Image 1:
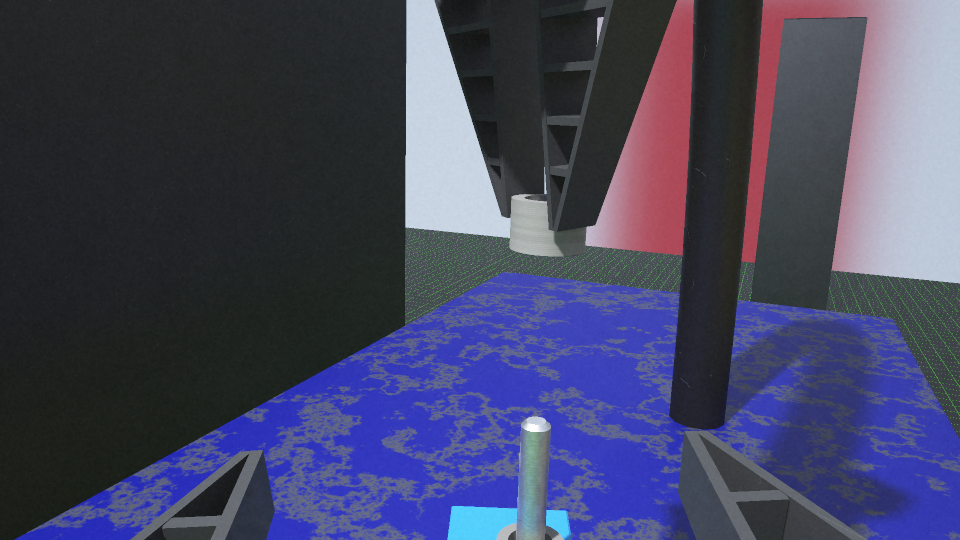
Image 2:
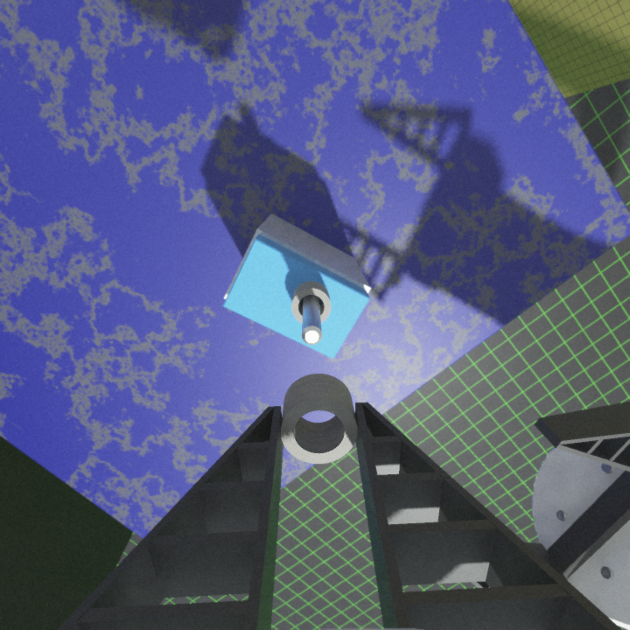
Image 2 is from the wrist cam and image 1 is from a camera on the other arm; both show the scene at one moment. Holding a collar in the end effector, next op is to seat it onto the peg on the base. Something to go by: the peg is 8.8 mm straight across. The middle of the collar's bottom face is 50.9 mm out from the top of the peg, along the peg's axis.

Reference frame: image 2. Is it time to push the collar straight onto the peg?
Yes. It's lined up and straight, so slide it straight on.

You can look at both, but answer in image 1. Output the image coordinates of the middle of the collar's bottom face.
(547, 249)

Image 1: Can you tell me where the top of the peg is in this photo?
(536, 420)

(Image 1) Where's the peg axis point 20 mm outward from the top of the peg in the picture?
(539, 355)

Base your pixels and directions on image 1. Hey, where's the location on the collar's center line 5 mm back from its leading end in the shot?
(548, 231)

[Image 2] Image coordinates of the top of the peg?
(311, 336)

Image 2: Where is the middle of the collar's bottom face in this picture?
(318, 403)

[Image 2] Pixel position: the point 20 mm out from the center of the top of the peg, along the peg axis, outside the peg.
(312, 357)

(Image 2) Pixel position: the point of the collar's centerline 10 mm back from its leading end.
(318, 423)

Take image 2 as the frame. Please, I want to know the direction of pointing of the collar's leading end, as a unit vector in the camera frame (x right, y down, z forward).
[-0.03, -0.32, 0.95]

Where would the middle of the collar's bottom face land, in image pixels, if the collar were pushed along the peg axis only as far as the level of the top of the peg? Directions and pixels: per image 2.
(315, 337)

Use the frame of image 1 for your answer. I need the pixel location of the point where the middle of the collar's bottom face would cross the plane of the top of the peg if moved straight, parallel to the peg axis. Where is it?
(538, 422)
